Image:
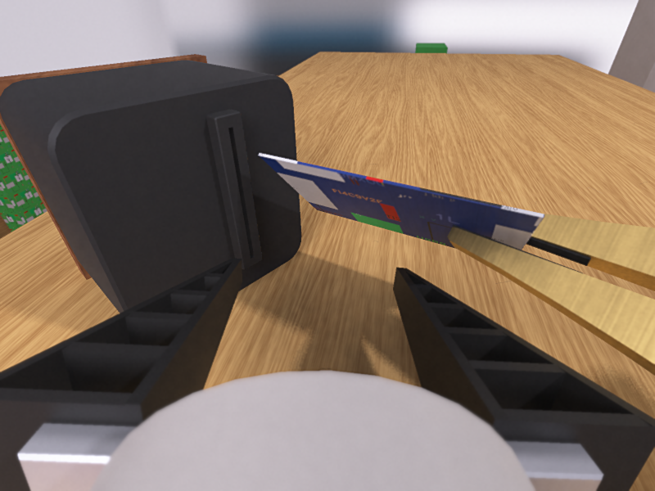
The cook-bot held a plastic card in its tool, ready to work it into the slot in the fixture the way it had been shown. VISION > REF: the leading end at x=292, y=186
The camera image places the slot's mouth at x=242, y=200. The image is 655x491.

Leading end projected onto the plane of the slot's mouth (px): x=285, y=183
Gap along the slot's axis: 4.4 mm
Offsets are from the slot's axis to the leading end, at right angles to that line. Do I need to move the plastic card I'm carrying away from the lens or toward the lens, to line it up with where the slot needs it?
I need to move it toward the lens.
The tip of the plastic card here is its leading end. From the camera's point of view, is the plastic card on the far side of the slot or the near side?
The far side
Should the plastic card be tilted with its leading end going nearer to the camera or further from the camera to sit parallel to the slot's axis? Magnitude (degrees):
10° further
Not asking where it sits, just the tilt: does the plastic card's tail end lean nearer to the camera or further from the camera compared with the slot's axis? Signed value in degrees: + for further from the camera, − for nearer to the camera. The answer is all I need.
10
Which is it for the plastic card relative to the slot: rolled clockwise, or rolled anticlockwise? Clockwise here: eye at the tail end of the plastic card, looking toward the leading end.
Anticlockwise
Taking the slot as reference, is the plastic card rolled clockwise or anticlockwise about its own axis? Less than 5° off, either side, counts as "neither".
Anticlockwise
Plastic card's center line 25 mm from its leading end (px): x=347, y=200
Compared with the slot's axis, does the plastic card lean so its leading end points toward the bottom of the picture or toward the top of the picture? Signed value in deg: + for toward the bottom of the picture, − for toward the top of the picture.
9
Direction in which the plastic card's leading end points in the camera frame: [-0.87, -0.27, 0.41]
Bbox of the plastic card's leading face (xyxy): [260, 154, 316, 209]
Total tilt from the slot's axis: 13°
